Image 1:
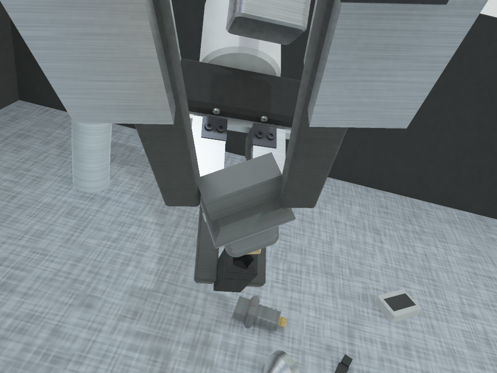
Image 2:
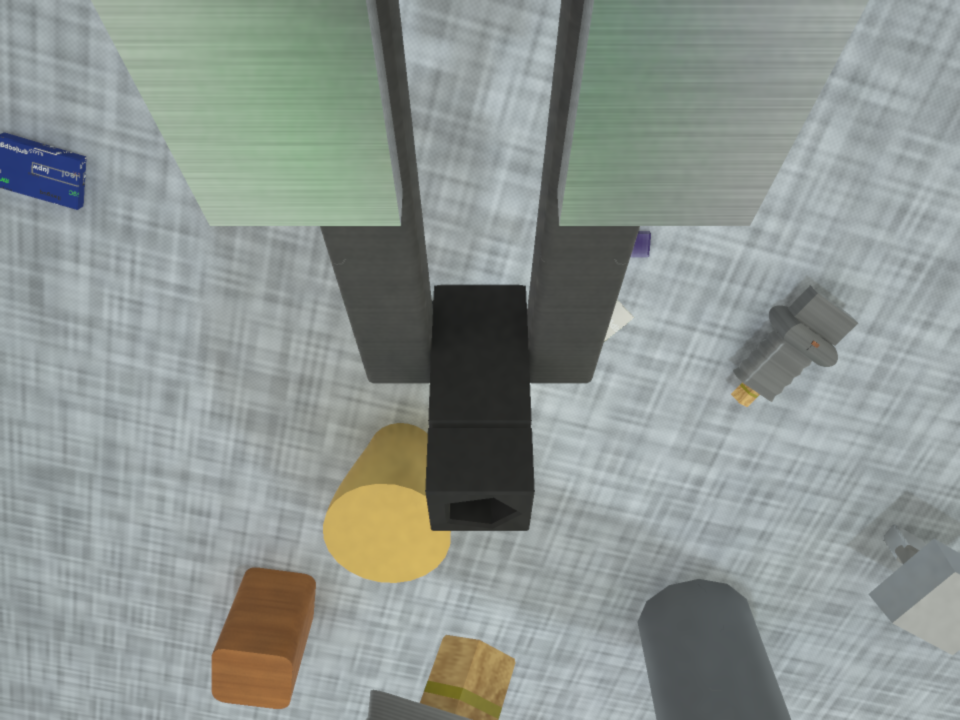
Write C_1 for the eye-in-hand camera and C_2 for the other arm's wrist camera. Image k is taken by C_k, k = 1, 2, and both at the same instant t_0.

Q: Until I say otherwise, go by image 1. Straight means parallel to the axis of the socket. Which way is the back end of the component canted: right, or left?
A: It's canted left.
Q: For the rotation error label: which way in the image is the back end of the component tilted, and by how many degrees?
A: Left, 19°
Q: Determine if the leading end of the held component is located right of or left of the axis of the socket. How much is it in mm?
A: 0 mm
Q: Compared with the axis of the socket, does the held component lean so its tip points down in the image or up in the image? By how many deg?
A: 0°
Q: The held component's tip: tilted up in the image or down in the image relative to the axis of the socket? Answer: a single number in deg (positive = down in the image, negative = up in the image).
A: 0
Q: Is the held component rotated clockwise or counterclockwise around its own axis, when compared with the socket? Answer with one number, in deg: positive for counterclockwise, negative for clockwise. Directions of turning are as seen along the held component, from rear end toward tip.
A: +20
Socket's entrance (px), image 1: (242, 258)
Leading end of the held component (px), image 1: (252, 245)
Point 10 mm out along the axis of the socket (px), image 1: (247, 252)
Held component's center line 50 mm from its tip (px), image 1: (243, 200)
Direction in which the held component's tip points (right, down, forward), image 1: [0.08, 0.48, 0.87]
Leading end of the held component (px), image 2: (480, 649)
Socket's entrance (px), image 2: (480, 513)
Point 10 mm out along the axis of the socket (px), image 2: (480, 573)
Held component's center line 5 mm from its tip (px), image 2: (469, 683)
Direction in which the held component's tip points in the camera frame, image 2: [0.32, -0.79, 0.53]
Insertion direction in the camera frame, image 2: [0.00, -0.83, 0.55]
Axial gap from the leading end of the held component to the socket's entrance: 21 mm
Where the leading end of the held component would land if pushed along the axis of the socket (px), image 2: (480, 514)
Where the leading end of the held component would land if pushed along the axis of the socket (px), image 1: (242, 258)
